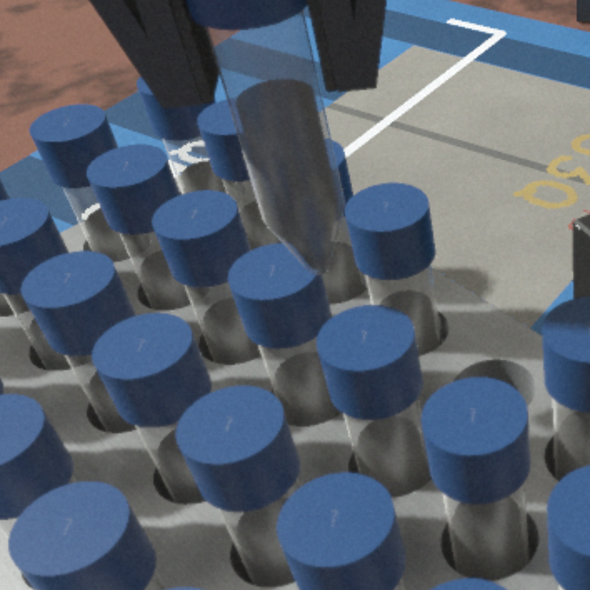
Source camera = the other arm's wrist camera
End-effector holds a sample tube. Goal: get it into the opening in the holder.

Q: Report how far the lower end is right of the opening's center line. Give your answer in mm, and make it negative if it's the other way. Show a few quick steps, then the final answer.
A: Lower end at (319, 269), opening at (493, 388)
Gap along the axis ≈ 29.8 mm
Pushed straight in, it lands at (355, 412)
Its miss has a component of 139.5 px left
Scale that way ≈ 6.02 px/mm
Offset = 139.5 / 6.02 = 23.2 mm
Final answer: -23.2

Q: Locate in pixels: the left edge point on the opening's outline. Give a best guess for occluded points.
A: (451, 396)

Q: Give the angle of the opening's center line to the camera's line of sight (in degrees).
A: 45
